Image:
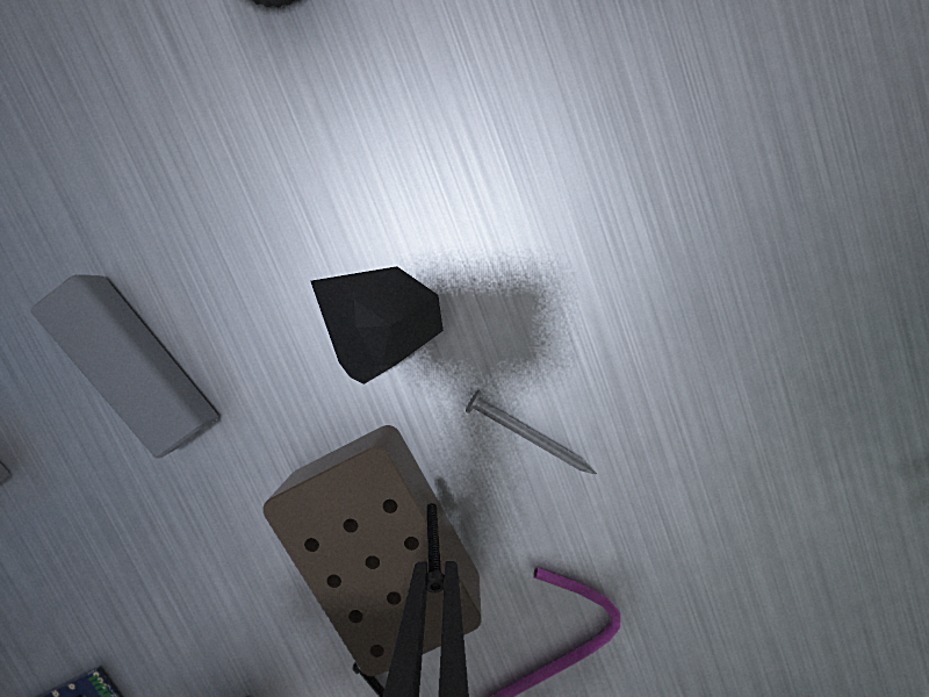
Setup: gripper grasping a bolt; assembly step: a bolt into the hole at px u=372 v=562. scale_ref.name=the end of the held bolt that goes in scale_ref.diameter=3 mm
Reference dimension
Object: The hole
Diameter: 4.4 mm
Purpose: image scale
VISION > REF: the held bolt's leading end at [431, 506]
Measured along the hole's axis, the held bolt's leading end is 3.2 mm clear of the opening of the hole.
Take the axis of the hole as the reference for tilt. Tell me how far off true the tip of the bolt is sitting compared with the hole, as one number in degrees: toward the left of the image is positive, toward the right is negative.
9°
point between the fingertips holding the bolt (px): [436, 568]
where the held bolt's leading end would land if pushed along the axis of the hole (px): [432, 501]
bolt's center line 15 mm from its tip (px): [433, 547]
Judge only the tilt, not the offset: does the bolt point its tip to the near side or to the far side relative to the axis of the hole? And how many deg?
11 degrees to the near side
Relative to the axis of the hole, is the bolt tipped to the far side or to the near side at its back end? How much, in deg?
11 degrees to the far side
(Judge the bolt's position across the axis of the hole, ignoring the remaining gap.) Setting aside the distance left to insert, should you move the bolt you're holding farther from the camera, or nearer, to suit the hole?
Farther
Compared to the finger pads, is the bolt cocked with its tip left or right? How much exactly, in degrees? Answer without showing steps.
6 degrees left
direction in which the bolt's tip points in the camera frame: [-0.10, -0.35, 0.93]
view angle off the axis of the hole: 36 degrees
